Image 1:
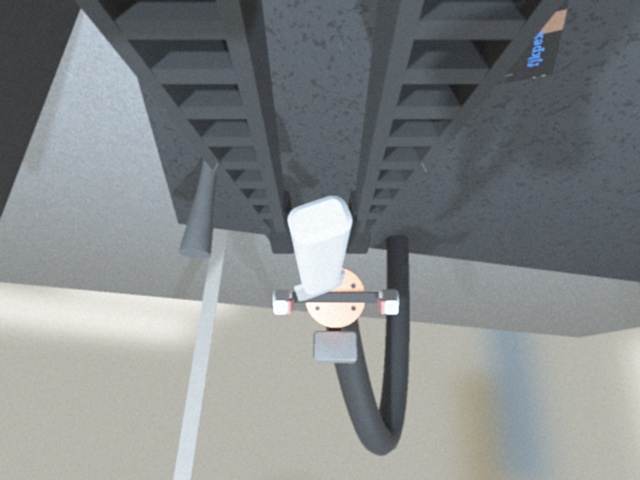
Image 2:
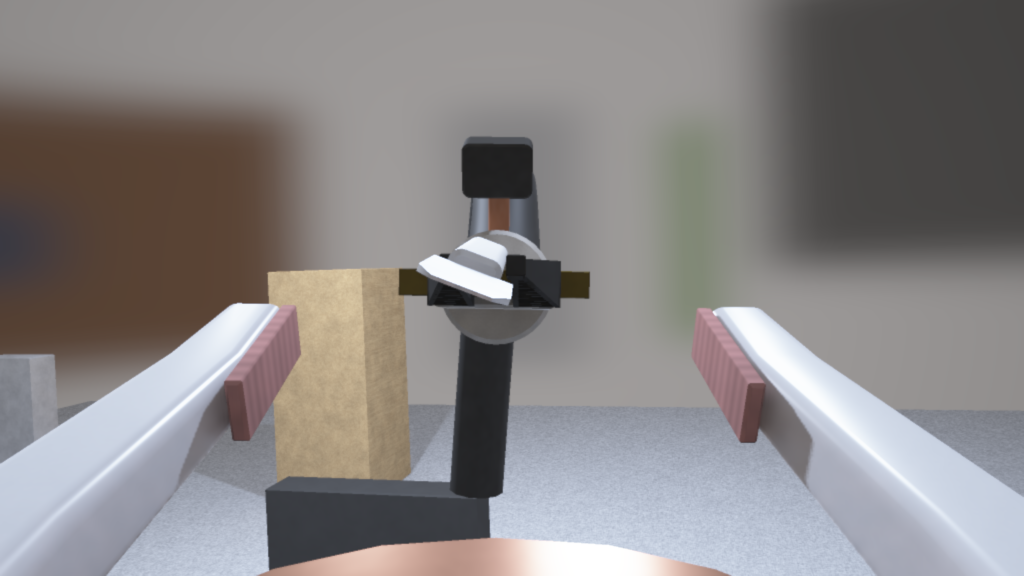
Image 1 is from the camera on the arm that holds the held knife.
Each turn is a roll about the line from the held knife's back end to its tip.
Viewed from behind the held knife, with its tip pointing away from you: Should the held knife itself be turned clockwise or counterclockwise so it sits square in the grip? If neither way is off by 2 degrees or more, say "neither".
Clockwise
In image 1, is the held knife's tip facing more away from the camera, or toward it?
Away
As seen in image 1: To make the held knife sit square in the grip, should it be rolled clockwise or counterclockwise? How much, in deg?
Clockwise, 20.1 degrees
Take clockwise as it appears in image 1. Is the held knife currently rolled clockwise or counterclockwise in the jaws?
Counterclockwise
